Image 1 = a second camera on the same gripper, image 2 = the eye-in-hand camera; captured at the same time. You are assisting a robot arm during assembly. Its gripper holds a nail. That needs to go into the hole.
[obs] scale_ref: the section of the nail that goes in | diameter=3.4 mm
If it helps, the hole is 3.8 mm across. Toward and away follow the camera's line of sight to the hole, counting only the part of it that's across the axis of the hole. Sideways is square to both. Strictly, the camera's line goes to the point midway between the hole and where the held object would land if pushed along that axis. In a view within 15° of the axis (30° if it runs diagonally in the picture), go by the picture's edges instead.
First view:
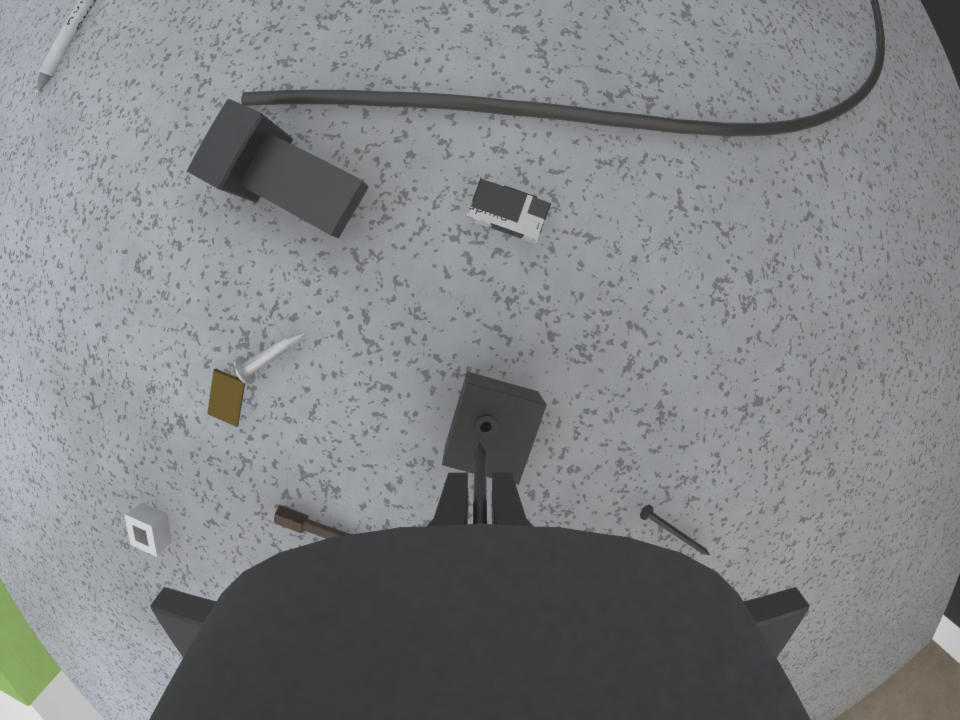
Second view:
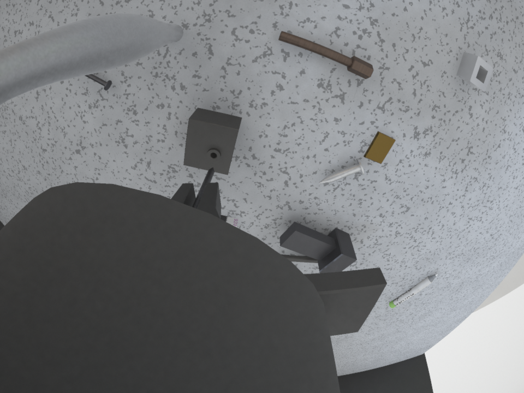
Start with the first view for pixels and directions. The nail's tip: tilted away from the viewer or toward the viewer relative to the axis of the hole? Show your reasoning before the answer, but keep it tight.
If it were straight, the nail would be seen about 21° from end-on
It's seen about 28° from end-on
Its rear end leans 28 - 21 = 7° away from the viewer, so its tip points toward the viewer
Answer: toward

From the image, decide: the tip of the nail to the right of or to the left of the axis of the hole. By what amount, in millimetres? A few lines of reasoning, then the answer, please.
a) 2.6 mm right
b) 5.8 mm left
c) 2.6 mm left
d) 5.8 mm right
Tip at [480, 443], hole at [486, 427]
Gap along the axis ≈ 14.5 mm
Pushed straight in, it lands at [479, 429]
Its miss has a component of 7.5 px to the left
Scale that way ≈ 2.86 px/mm
Offset = 7.5 / 2.86 = 2.6 mm
Answer: c

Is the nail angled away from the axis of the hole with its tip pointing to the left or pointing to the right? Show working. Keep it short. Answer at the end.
Tip at [480, 443]
30 mm back along its center line: [480, 498]
If it were straight, that would be at [482, 484]
The difference has a component of 3.9 px to the left
At about 3.92 px/mm, that's 3.9 / 3.92 = 1.0 mm
Its rear end leans asin(1.0 / 30) = 2° that way, so its tip points to the right
Answer: right
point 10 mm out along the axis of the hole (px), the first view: [487, 437]
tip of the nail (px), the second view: [212, 167]
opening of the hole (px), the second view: [213, 155]
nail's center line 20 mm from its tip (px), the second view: [205, 185]
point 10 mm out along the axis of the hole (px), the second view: [210, 164]
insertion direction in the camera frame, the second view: [0.02, -0.63, 0.77]
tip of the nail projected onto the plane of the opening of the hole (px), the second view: [217, 154]
